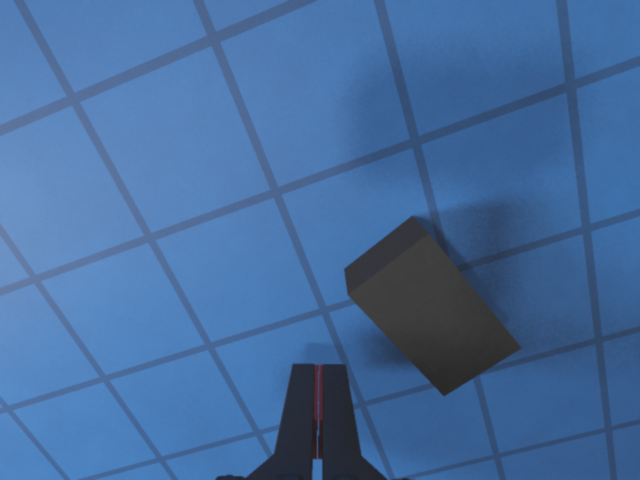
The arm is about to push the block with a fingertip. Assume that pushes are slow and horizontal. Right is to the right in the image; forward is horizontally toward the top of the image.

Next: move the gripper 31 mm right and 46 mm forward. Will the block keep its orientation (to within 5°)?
No.

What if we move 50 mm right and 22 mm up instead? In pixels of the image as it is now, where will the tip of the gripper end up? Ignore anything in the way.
[476, 434]
